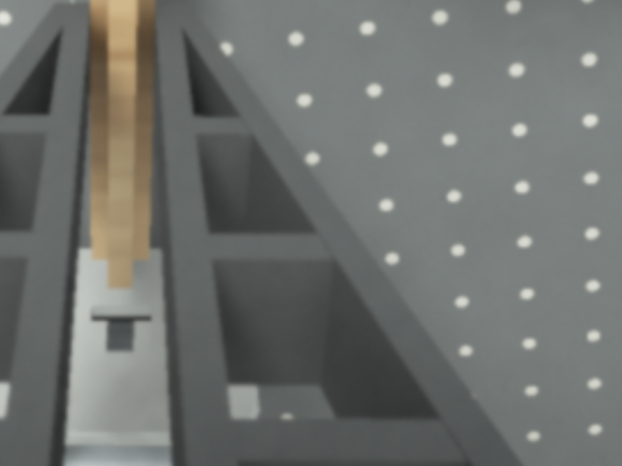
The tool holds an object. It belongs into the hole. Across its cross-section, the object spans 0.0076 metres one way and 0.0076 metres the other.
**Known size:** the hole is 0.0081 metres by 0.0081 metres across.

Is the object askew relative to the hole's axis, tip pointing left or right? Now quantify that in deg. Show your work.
Tip at (119, 267)
30 mm back along its center line: (122, 61)
If it were straight, that would be at (111, 61)
The difference has a component of 10.9 px right
At about 8.49 px/mm, that's 10.9 / 8.49 = 1.3 mm
Its rear end leans asin(1.3 / 30) = 2° that way, so its tip points left
Answer: 2 deg left
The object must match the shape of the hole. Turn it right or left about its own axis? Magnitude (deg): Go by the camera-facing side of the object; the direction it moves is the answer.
2 deg left
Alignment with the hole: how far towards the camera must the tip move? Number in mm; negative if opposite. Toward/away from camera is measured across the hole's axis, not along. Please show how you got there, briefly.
Tip at (119, 267), hole at (120, 328)
Gap along the axis ≈ 7.2 mm
Pushed straight in, it lands at (121, 312)
Its miss has a component of 15.6 px away from the camera
Scale that way ≈ 5.58 px/mm
Offset = 15.6 / 5.58 = 2.8 mm
Answer: 2.8
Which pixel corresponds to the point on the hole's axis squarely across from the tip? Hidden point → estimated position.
(118, 283)
